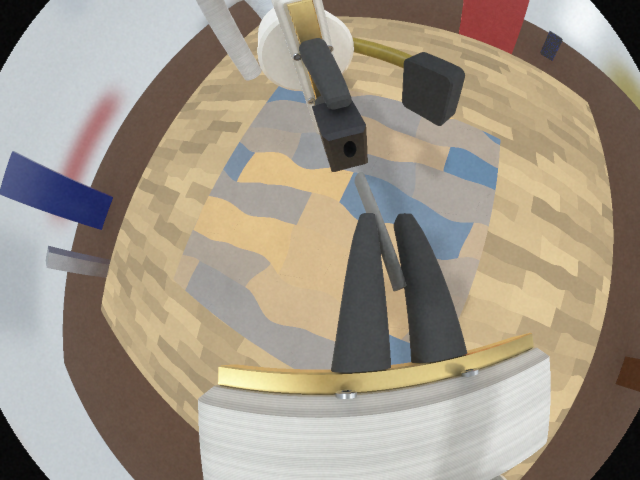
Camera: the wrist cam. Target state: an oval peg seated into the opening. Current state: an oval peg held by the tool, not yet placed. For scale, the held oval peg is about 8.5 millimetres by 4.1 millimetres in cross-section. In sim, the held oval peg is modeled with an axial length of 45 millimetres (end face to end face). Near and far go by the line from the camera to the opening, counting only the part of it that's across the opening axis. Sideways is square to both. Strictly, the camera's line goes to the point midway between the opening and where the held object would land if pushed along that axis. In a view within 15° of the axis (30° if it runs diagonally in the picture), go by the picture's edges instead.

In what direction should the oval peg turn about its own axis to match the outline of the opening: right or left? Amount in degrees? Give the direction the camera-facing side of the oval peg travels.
Left, 11°
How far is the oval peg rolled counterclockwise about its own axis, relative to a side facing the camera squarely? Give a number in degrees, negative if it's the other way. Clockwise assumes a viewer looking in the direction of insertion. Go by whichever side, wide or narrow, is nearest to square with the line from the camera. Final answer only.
-22
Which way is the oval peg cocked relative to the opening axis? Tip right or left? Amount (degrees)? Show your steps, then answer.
Tip at (359, 178)
30 mm back along its center line: (386, 247)
If it were straight, that would be at (383, 248)
The difference has a component of 3.0 px right
At about 2.88 px/mm, that's 3.0 / 2.88 = 1.0 mm
Its back end leans asin(1.0 / 30) = 2° that way, so its tip points left
So: Left, 2°
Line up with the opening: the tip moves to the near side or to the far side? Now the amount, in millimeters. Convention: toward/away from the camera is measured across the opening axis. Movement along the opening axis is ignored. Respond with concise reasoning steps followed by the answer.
Tip at (359, 178), opening at (349, 149)
Gap along the axis ≈ 9.4 mm
Pushed straight in, it lands at (352, 161)
Its miss has a component of 12.2 px to the far side
Scale that way ≈ 1.57 px/mm
Offset = 12.2 / 1.57 = 7.8 mm
So: Near side, 7.8 mm
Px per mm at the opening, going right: 2.5
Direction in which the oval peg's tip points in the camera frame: [-0.24, -0.90, 0.37]
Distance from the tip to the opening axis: 7.8 mm
